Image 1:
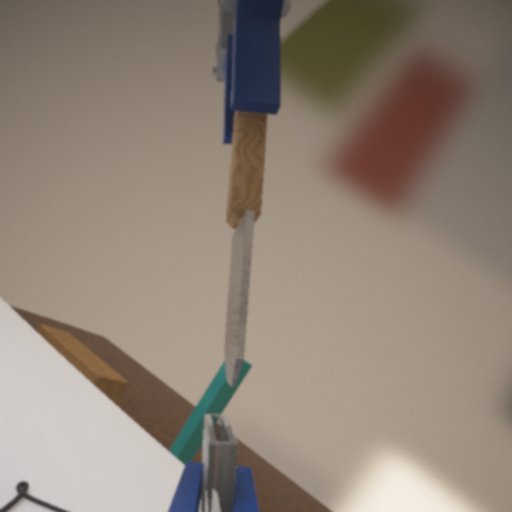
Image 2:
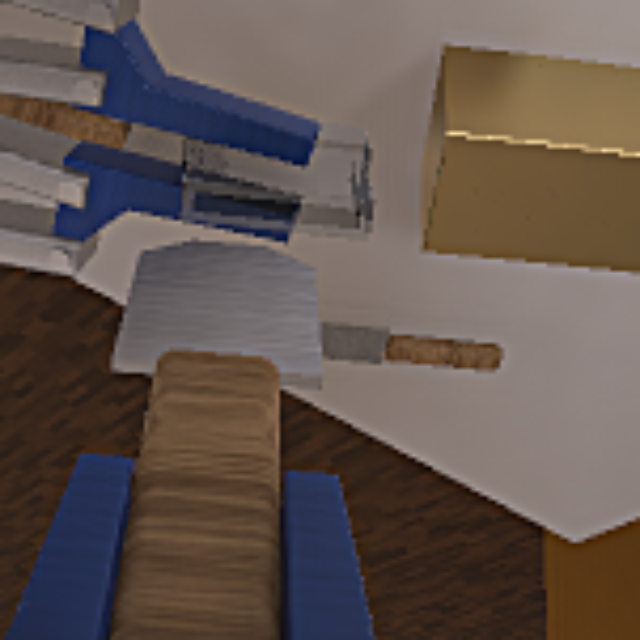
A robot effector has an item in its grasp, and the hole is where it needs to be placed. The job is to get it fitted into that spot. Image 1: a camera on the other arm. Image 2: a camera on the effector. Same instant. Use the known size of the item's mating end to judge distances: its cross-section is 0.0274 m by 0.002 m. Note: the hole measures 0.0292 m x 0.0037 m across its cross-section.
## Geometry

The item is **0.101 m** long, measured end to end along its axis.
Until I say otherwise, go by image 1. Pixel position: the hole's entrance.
(219, 427)

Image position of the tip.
(230, 383)

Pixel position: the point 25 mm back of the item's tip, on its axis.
(237, 291)

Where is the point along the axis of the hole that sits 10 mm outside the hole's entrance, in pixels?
(221, 394)

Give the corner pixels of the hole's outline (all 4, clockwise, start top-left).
(210, 415), (221, 416), (230, 441), (216, 441)

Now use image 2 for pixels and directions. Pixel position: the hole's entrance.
(277, 210)

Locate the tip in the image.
(228, 245)

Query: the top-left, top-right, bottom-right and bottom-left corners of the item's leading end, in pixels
(193, 240), (264, 246), (263, 251), (193, 245)

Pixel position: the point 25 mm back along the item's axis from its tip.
(222, 311)

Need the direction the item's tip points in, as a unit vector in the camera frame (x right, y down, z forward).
[0.02, -0.48, 0.88]

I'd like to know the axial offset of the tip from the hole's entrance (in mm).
14.4

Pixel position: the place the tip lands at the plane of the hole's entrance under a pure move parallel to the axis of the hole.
(231, 213)

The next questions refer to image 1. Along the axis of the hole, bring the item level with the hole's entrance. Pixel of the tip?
(226, 434)

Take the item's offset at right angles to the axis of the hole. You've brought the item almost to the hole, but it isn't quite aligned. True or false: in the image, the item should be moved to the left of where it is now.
True

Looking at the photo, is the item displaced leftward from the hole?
No

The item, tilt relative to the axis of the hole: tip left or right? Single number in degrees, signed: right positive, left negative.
1

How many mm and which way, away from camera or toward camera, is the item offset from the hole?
7.6 mm toward the camera.

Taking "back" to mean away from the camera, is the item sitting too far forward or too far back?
too far forward
